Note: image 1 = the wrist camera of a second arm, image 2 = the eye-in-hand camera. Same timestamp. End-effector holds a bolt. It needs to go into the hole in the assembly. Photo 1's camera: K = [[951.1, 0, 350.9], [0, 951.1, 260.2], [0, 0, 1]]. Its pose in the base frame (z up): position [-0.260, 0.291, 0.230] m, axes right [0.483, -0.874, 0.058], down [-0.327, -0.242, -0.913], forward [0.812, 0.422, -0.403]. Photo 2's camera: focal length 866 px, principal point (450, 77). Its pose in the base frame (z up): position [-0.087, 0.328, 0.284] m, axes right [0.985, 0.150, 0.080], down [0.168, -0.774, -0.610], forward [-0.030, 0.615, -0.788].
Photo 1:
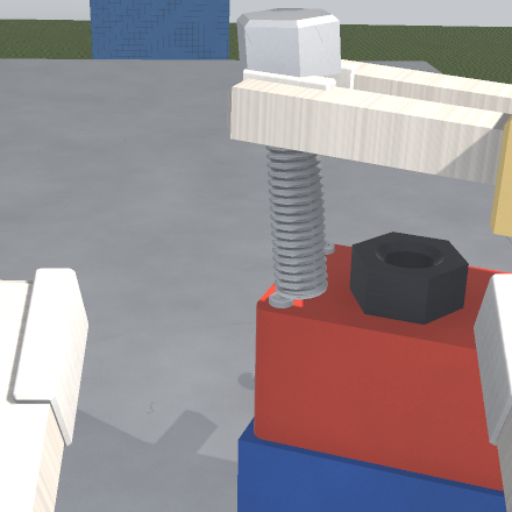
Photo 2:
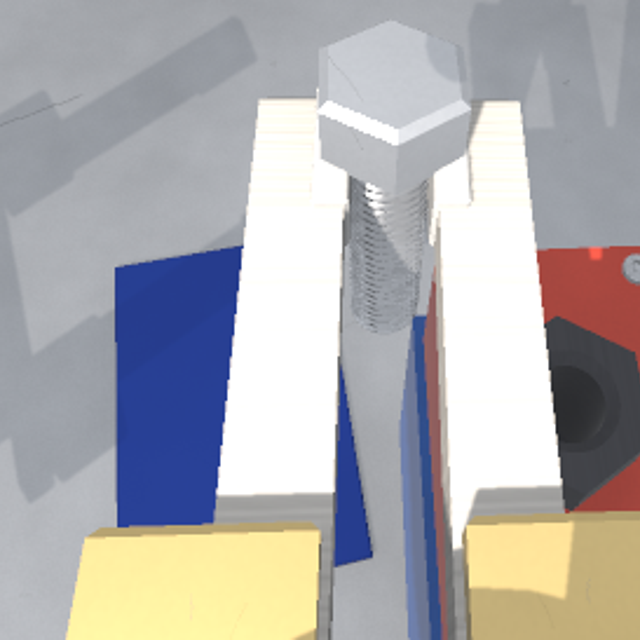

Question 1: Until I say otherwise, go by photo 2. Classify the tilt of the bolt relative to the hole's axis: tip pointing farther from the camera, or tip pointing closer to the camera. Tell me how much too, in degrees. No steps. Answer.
5° closer

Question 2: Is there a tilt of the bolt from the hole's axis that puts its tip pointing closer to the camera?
Yes

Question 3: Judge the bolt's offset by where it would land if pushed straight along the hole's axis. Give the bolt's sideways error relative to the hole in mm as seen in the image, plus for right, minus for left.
-34.9 mm

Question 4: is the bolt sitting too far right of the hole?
no

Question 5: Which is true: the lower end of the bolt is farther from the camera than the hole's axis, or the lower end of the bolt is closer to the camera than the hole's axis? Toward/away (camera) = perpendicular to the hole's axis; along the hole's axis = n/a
Farther

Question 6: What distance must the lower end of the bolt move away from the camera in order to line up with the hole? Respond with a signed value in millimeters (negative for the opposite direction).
-5.7

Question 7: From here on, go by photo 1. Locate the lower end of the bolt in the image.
(301, 289)

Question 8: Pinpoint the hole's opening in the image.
(409, 254)

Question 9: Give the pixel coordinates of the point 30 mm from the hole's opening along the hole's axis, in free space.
(420, 136)

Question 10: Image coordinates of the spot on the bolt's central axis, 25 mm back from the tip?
(295, 181)

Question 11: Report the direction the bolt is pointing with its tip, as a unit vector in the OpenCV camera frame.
[0.03, 0.93, 0.38]

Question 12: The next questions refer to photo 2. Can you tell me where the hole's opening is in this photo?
(570, 399)

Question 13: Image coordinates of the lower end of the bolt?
(384, 304)

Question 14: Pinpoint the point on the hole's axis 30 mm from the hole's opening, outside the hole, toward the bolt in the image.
(611, 331)

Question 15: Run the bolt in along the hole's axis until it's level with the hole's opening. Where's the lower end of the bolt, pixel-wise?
(384, 305)

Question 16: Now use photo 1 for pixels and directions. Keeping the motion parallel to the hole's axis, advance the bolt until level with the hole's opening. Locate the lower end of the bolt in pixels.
(301, 291)

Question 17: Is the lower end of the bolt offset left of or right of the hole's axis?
Left

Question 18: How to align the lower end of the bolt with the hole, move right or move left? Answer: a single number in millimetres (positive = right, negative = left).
+24.6
